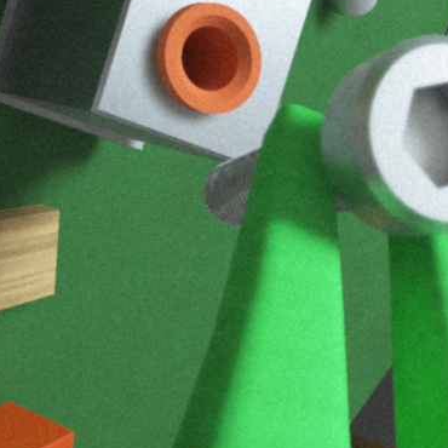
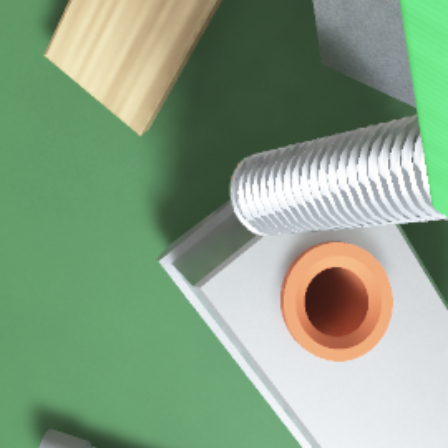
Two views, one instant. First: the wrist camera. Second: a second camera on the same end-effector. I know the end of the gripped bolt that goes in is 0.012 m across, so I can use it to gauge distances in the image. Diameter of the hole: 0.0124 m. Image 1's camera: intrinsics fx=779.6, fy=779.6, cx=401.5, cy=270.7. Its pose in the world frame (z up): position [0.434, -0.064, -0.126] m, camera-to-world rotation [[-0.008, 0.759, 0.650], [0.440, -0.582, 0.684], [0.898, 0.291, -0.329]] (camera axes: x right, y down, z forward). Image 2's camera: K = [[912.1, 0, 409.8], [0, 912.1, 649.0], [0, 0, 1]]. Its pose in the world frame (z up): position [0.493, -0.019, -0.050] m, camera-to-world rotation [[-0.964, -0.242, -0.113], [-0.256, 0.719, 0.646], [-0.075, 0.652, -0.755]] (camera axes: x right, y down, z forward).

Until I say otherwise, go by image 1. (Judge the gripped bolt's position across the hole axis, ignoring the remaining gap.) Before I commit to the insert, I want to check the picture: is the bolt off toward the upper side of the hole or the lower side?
It's off toward the lower side in the picture.
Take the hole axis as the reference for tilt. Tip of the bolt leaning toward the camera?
No
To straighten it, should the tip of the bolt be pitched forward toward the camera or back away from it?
The tip should be pitched forward toward the camera.
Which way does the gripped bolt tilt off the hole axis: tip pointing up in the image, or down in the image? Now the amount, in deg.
down, 11°
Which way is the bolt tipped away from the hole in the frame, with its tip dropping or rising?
dropping
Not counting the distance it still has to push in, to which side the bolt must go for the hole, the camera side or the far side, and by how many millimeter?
To the far side, 1 mm.
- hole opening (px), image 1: [215, 59]
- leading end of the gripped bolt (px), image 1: [235, 193]
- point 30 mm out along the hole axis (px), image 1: [306, 66]
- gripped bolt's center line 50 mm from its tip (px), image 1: [336, 165]
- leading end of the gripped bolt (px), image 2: [261, 195]
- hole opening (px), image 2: [339, 303]
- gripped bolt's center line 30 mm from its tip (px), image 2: [371, 177]
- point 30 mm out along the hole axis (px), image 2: [381, 323]
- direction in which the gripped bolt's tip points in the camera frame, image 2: [-0.61, -0.29, 0.74]
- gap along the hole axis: 17 mm
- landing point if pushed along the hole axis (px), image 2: [247, 195]
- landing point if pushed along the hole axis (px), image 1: [191, 180]
